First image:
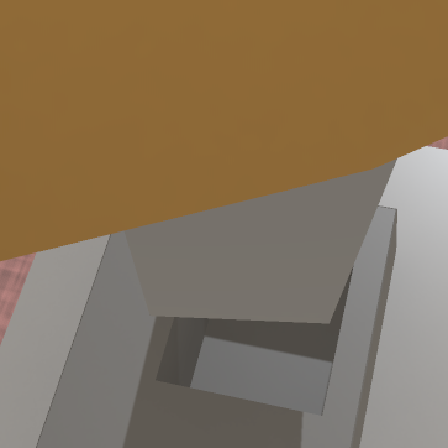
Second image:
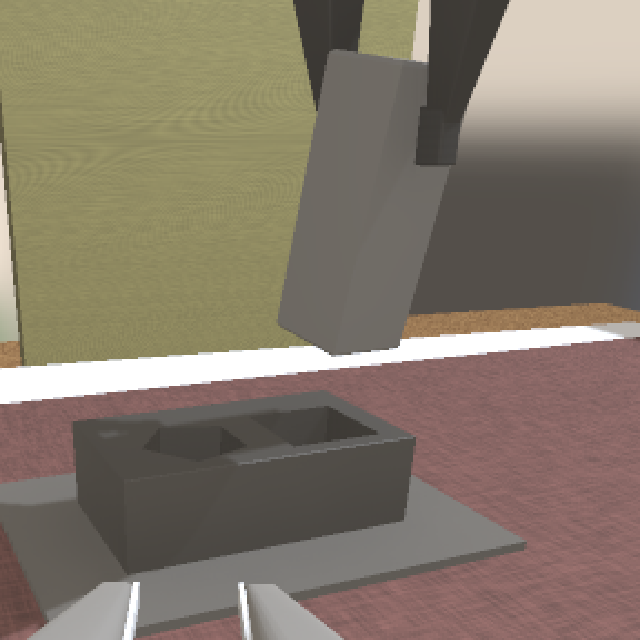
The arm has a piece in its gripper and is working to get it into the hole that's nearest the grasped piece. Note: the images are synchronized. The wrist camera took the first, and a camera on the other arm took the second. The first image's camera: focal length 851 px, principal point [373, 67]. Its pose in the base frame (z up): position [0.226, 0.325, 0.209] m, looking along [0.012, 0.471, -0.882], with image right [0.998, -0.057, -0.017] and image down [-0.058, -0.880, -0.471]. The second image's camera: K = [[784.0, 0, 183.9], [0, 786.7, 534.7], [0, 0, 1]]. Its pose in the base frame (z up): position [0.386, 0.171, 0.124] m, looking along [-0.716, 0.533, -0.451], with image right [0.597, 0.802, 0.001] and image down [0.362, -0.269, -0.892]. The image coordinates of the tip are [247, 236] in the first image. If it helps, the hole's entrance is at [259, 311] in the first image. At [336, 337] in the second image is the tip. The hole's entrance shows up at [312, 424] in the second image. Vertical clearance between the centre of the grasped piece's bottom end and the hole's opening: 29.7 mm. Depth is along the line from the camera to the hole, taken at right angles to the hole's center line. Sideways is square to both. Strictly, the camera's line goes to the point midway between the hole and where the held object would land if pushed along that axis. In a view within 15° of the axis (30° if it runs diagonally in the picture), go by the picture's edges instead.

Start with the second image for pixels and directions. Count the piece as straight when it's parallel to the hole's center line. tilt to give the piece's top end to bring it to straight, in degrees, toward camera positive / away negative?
-5°
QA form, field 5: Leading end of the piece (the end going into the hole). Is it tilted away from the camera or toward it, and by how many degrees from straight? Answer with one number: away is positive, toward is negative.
5°
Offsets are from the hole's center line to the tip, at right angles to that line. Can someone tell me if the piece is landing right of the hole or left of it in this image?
It's landing right of it.
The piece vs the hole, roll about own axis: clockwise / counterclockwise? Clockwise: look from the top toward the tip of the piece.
counterclockwise
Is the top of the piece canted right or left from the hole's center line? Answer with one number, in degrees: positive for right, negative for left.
+8
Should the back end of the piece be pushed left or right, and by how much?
Left, 8°
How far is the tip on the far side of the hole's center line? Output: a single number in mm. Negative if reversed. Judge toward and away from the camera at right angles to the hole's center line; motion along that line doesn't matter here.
+3.4
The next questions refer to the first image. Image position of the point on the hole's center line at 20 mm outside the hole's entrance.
[245, 287]
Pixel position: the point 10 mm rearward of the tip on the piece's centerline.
[249, 216]
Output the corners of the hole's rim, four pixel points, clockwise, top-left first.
[204, 217], [357, 246], [322, 415], [155, 380]
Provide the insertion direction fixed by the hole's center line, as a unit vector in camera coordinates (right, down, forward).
[0.02, 0.47, 0.88]
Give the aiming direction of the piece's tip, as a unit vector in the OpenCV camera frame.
[-0.15, 0.50, 0.85]
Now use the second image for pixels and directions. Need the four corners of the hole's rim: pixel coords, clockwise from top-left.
[248, 416], [328, 405], [380, 433], [294, 446]
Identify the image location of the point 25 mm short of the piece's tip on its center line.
[354, 261]
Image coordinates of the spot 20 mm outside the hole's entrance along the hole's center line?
[316, 368]
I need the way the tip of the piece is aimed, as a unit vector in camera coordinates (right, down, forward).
[-0.12, 0.83, 0.55]
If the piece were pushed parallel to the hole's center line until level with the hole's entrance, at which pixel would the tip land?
[329, 422]
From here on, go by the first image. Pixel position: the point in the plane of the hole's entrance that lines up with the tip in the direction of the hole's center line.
[269, 279]
